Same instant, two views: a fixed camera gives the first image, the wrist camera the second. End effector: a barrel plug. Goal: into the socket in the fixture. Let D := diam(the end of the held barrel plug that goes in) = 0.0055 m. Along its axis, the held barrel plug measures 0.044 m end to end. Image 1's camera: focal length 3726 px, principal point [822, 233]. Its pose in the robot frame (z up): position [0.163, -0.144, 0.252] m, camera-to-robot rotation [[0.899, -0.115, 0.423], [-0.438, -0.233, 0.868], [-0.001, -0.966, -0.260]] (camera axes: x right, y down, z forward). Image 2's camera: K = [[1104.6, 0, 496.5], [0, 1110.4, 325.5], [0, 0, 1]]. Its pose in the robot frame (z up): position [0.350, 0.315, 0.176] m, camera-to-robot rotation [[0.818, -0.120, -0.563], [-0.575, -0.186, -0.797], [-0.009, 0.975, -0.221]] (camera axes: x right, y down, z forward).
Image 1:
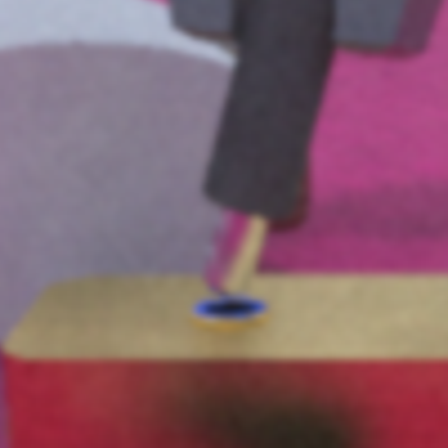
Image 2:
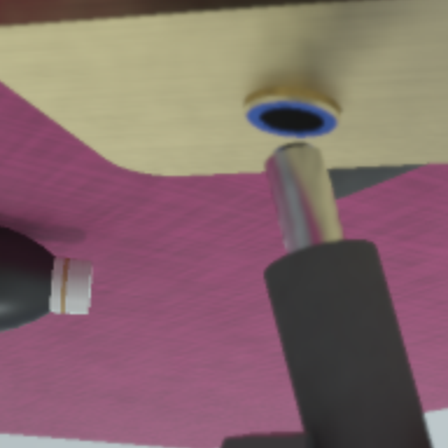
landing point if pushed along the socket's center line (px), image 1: [224, 311]
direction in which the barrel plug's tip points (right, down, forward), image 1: [-0.29, 0.91, 0.30]
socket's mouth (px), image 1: [230, 308]
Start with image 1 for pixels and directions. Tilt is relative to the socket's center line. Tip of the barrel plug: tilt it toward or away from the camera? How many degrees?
Toward, 6°
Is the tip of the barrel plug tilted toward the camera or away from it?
away
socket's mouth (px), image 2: [292, 120]
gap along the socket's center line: 2.6 mm
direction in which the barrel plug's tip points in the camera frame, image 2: [-0.28, -0.94, 0.21]
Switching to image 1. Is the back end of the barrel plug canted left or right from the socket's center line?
right
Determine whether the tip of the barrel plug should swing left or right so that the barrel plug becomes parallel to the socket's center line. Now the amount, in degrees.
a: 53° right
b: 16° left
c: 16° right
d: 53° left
c
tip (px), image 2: [290, 151]
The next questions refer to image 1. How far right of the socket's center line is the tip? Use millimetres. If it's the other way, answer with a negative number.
-0.6
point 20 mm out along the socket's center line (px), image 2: [280, 333]
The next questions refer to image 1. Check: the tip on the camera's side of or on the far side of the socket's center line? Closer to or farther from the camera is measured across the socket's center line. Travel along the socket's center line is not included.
camera's side
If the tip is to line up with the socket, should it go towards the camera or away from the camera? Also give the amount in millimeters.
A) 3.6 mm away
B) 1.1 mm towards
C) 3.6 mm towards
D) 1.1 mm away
D
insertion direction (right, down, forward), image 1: [0.00, 0.97, 0.26]
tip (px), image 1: [223, 289]
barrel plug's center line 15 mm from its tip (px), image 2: [331, 303]
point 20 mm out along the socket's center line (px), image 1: [222, 136]
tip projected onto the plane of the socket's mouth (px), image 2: [292, 125]
